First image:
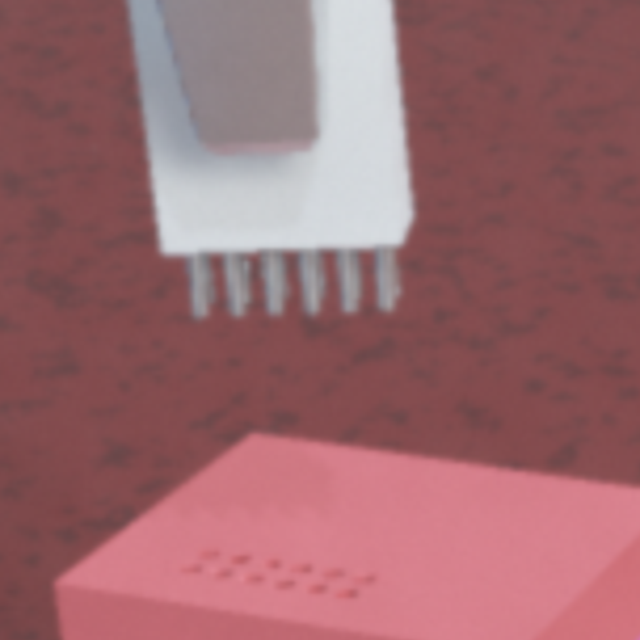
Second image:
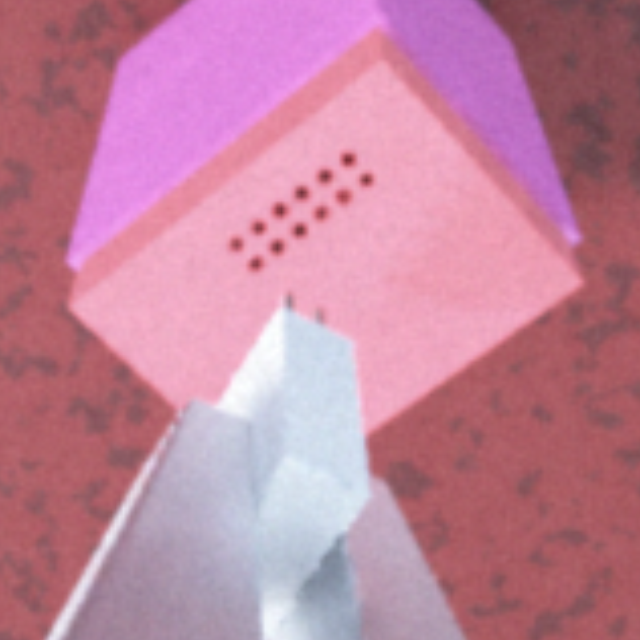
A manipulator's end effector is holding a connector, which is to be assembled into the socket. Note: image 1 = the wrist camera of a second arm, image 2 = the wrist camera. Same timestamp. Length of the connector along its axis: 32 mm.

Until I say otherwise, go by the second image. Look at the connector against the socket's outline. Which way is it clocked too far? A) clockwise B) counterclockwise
B
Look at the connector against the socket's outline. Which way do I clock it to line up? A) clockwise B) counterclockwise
A
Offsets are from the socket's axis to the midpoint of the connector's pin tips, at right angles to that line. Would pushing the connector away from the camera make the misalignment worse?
Yes
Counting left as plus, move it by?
-4.2 mm
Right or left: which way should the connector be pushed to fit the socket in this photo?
It should be pushed to the right.
